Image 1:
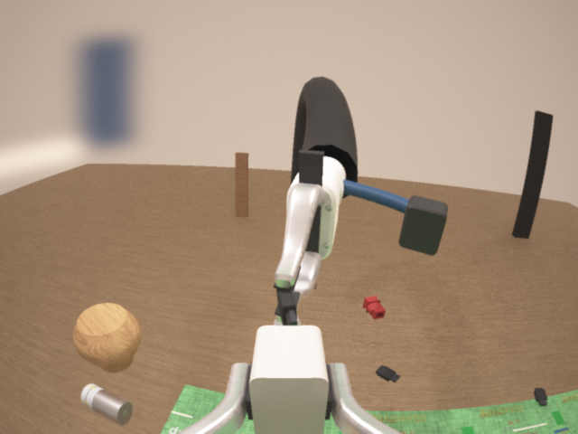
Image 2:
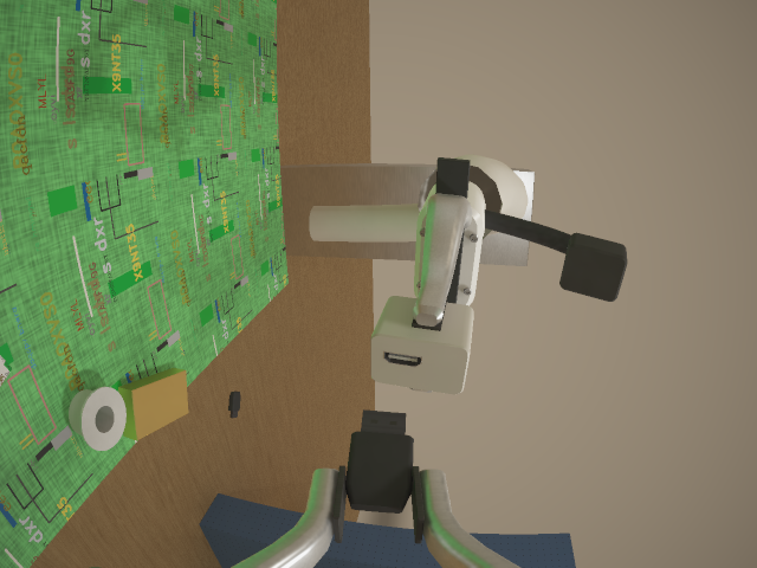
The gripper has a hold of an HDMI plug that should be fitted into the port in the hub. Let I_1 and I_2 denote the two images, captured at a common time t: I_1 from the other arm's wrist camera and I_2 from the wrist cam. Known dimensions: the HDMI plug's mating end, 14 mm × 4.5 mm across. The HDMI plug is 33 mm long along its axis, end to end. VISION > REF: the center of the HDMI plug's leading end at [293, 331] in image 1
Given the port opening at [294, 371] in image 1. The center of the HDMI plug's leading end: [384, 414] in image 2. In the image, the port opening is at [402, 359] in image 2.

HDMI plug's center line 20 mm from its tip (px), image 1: [286, 305]
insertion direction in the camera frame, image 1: [0.00, 0.27, -0.96]
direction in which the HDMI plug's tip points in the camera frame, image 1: [0.19, 0.43, -0.88]
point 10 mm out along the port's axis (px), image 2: [396, 376]
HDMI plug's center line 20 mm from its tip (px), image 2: [379, 469]
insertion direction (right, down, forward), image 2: [0.25, -0.47, 0.85]
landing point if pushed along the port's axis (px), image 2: [402, 359]
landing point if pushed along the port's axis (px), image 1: [294, 371]
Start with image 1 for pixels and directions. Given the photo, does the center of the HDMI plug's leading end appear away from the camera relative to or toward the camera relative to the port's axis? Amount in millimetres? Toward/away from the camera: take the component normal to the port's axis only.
0.0 mm
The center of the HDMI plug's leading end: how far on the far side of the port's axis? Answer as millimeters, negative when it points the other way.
0.0
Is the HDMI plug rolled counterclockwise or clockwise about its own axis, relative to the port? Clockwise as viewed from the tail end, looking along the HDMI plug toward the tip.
clockwise
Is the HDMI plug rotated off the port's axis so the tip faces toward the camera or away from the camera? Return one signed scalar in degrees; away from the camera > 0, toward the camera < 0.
10
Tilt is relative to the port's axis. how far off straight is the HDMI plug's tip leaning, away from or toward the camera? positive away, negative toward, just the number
+10°
